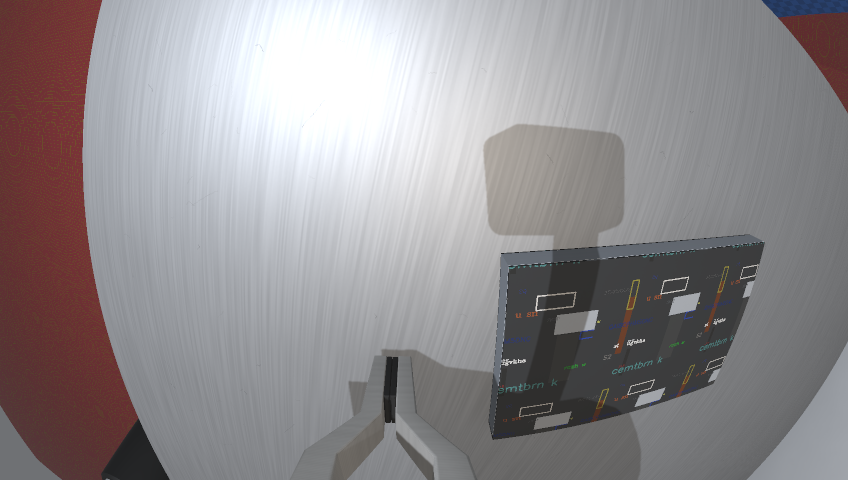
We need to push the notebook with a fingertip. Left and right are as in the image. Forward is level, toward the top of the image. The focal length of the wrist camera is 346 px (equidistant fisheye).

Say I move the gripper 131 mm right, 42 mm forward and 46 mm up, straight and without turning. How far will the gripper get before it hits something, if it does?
All the way

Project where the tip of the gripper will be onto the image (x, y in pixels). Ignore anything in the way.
[763, 318]

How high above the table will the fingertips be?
53 mm
